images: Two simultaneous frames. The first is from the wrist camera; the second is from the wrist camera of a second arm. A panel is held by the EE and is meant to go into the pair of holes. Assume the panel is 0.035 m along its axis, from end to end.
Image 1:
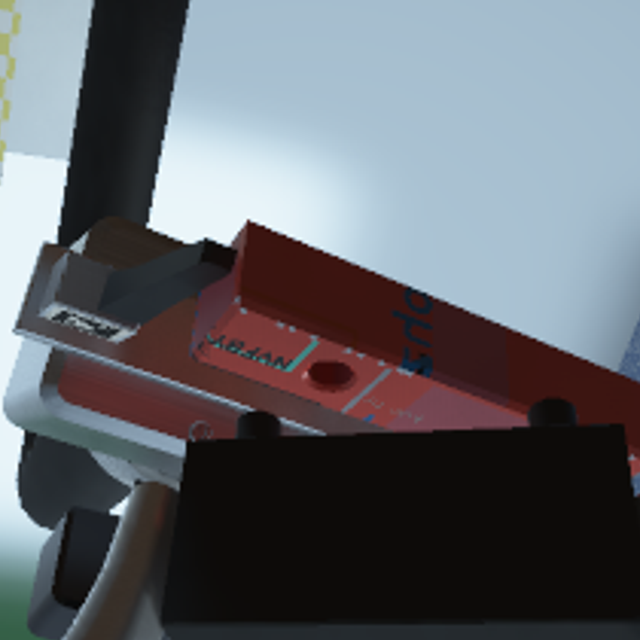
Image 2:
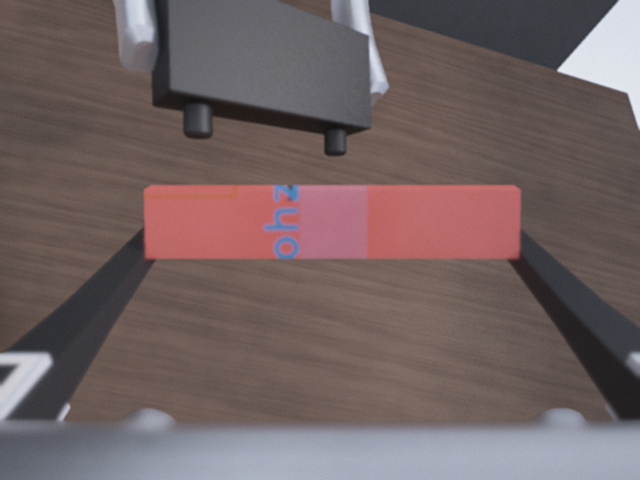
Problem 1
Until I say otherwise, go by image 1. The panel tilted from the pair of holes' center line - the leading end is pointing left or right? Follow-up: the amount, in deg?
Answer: 0 deg
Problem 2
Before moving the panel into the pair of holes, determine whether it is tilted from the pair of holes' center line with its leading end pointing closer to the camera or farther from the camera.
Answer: farther
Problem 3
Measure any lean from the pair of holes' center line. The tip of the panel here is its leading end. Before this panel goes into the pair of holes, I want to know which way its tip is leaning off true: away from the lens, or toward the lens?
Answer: Away from the lens
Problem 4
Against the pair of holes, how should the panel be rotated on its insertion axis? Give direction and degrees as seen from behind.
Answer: Clockwise 38°
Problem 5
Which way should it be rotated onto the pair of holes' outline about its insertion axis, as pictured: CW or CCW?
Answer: CW
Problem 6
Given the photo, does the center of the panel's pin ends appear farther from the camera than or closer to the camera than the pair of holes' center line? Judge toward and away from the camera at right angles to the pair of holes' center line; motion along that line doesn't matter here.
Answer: closer
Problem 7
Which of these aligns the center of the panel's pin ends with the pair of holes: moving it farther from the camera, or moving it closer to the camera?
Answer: farther
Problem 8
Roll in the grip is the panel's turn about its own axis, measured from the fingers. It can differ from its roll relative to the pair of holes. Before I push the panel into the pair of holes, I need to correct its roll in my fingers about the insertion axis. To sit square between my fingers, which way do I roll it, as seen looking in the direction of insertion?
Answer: Clockwise
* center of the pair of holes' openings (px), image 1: [440, 417]
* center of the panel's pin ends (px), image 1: [402, 415]
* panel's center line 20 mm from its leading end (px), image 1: [401, 537]
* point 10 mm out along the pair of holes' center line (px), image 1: [441, 469]
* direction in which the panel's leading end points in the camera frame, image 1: [0.06, -0.80, 0.59]
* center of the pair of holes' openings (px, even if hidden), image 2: [333, 187]
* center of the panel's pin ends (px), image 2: [274, 146]
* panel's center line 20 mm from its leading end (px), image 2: [273, 71]
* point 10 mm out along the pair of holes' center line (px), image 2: [333, 145]
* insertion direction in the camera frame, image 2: [0.00, 1.00, 0.05]
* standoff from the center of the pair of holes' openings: 11.8 mm
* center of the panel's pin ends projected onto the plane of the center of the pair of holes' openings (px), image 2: [275, 191]
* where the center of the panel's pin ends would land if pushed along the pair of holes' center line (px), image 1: [403, 349]
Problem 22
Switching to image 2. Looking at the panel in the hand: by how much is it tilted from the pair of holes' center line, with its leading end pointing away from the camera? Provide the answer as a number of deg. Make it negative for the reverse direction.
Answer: -2
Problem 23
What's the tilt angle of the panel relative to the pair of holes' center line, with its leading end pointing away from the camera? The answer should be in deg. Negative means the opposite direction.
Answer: -2
